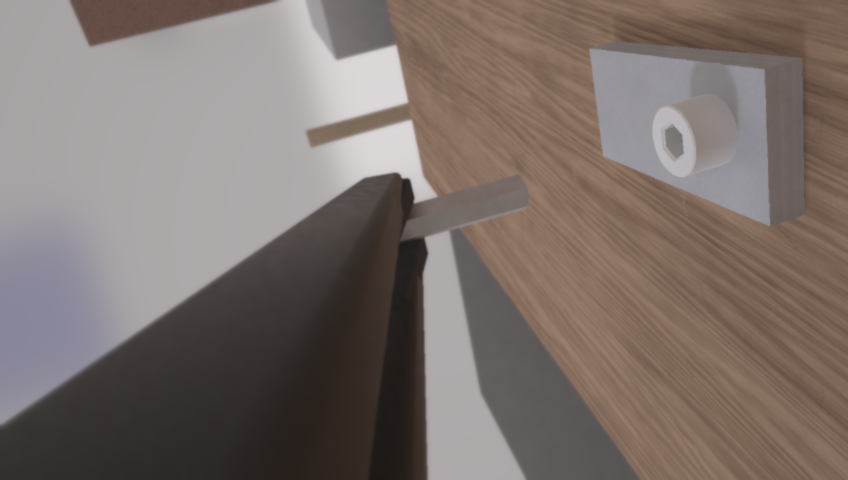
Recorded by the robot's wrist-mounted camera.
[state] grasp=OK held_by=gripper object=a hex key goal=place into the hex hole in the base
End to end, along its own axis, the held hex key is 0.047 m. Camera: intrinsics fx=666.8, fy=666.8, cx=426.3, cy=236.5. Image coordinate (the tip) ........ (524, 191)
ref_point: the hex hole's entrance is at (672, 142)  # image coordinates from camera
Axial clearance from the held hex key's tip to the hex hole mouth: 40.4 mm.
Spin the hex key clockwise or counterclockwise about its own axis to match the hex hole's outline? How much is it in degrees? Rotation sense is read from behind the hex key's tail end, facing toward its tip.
1° counterclockwise

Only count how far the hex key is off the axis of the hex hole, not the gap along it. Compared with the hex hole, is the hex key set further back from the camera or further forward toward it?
Further forward

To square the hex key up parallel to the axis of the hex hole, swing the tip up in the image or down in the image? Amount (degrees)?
1° up

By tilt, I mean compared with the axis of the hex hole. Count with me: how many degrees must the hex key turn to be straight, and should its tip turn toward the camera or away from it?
5 degrees, away from the camera.

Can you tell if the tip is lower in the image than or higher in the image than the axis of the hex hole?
lower

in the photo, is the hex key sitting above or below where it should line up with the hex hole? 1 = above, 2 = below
2

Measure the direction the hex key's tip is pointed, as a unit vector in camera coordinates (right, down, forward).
[0.96, -0.27, 0.07]

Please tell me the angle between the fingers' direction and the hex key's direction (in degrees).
74

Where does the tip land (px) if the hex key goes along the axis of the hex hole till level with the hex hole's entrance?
(681, 143)
